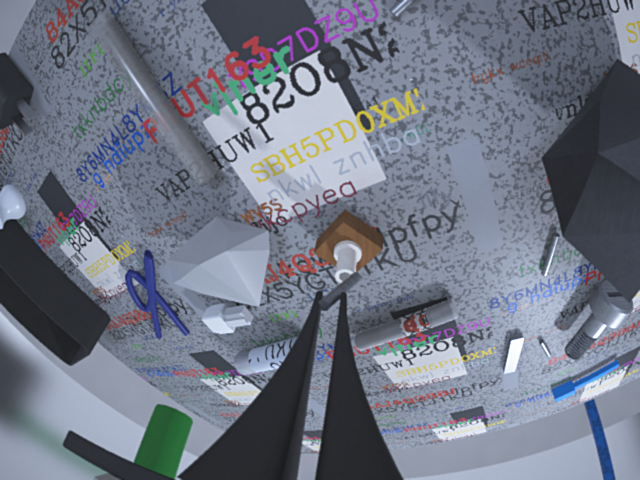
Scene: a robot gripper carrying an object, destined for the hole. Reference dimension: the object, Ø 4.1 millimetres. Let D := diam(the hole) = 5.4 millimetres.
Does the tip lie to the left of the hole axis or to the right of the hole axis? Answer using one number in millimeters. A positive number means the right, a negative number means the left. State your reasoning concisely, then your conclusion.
Tip at [356, 276], hole at [345, 276]
Gap along the axis ≈ 4.4 mm
Pushed straight in, it lands at [356, 269]
Its miss has a component of 10.6 px to the right
Scale that way ≈ 2.44 px/mm
Offset = 10.6 / 2.44 = 4.3 mm
Final answer: 4.3
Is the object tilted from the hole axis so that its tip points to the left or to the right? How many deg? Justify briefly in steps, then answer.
Tip at [356, 276]
20 mm back along its center line: [333, 296]
If it were straight, that would be at [353, 316]
The difference has a component of 21.0 px to the left
At about 2.9 px/mm, that's 21.0 / 2.9 = 7.2 mm
Its tail end leans asin(7.2 / 20) = 21° that way, so its tip points to the right
Final answer: 21° right
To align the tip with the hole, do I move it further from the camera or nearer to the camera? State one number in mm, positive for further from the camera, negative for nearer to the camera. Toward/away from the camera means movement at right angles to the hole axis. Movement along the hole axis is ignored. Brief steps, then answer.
Tip at [356, 276], hole at [345, 276]
Gap along the axis ≈ 4.4 mm
Pushed straight in, it lands at [356, 269]
Its miss has a component of 8.4 px nearer to the camera
Scale that way ≈ 1.77 px/mm
Offset = 8.4 / 1.77 = 4.7 mm
Final answer: 4.7
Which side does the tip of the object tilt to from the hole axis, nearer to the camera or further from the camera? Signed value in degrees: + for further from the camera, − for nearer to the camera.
21
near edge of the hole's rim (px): [345, 272]
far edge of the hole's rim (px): [344, 281]
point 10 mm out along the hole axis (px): [343, 294]
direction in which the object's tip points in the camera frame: [0.45, -0.21, 0.87]
